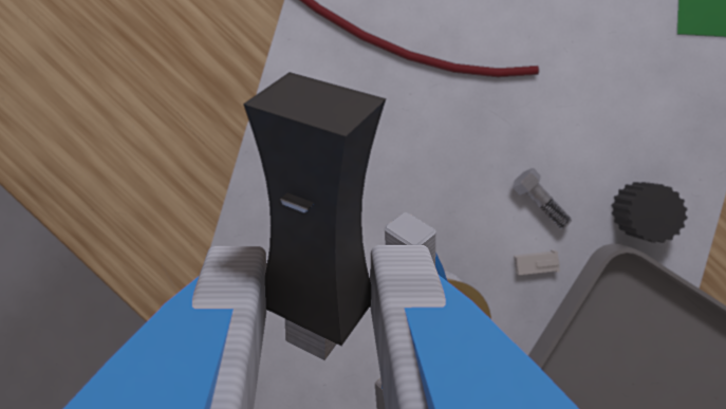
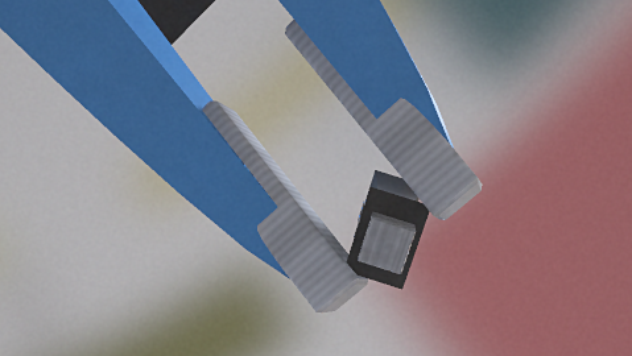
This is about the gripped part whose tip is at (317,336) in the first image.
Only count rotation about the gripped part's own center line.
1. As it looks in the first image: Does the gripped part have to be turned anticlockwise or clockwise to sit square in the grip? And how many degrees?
anticlockwise, 32 degrees
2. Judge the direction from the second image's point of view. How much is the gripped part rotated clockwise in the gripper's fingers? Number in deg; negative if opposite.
-32
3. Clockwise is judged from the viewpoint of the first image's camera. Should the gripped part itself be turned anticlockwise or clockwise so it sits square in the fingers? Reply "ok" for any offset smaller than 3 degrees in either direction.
anticlockwise
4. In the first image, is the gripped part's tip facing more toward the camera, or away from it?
away
